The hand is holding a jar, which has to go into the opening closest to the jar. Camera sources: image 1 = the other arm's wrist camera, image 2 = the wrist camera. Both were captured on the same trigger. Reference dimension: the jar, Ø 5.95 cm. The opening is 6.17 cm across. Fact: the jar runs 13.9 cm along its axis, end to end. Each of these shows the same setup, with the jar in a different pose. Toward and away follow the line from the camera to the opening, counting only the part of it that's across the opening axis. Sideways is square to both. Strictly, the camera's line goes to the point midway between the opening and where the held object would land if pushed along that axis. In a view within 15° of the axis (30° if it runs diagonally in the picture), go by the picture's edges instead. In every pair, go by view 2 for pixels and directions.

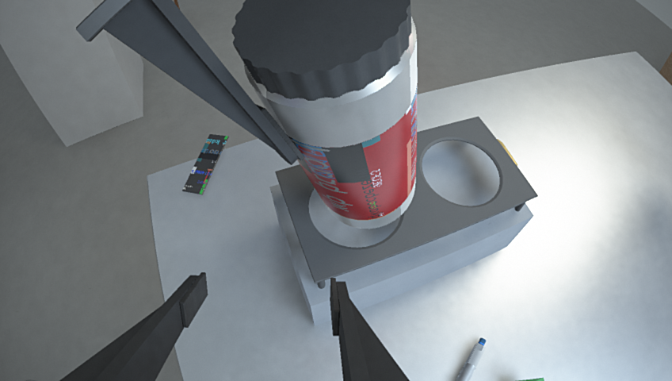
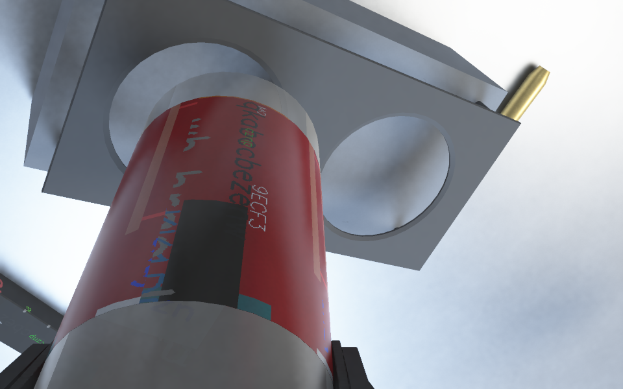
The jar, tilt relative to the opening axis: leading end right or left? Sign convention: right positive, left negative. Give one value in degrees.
+16
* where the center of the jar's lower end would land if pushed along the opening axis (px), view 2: (223, 127)
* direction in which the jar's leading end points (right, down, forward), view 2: [-0.03, -0.57, 0.82]

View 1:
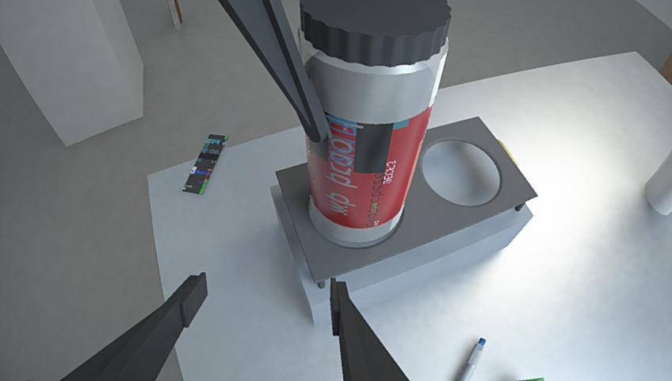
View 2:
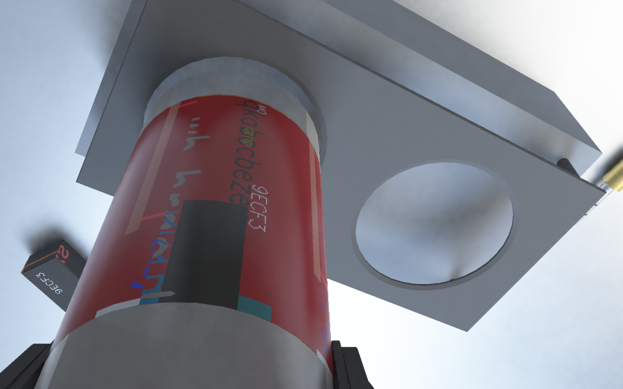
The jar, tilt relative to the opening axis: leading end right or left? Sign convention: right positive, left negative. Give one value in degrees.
0
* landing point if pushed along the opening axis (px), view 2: (233, 143)
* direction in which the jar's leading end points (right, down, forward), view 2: [-0.03, -0.58, 0.81]

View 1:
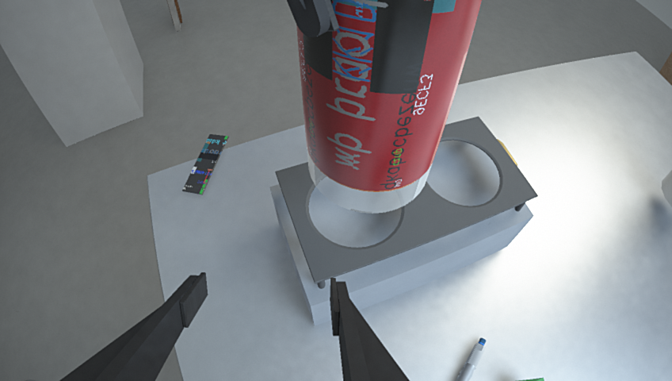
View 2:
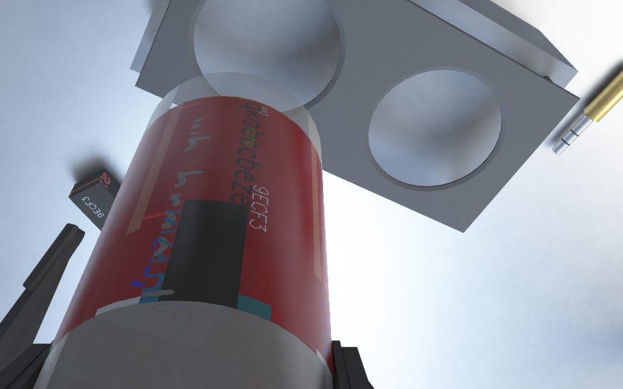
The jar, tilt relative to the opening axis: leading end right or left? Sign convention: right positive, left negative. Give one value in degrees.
0
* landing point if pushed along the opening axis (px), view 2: (246, 75)
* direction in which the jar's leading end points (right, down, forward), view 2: [-0.02, -0.57, 0.82]

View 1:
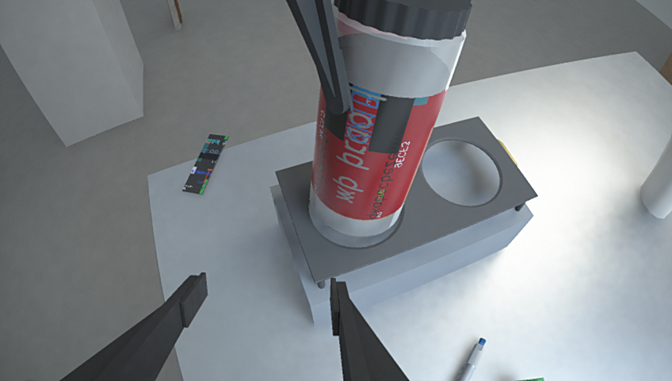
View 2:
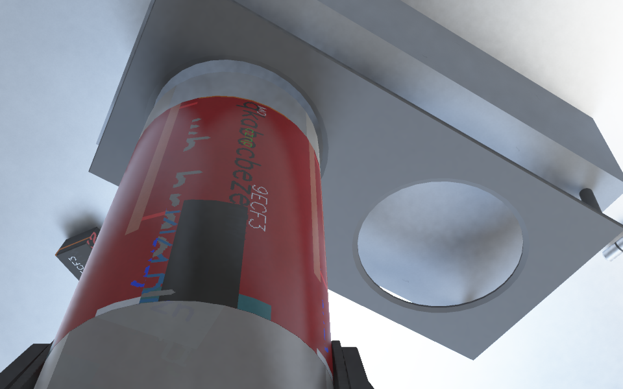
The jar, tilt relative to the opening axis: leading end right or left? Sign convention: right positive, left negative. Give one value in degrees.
-8
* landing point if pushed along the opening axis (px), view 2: (235, 143)
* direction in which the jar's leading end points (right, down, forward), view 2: [-0.03, -0.57, 0.82]
